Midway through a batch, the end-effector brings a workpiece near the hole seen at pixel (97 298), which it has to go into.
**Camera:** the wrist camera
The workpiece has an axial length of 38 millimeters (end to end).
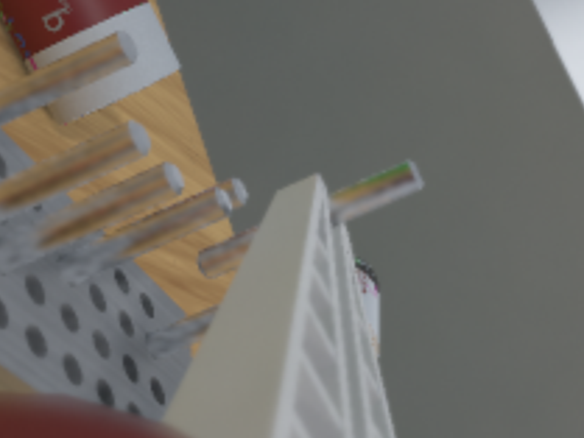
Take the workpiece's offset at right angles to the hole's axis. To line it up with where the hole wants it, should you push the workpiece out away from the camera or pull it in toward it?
Push out

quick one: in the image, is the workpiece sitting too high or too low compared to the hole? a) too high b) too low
b

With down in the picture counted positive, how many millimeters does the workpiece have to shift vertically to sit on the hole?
-2.1 mm

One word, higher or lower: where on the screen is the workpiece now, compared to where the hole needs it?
lower
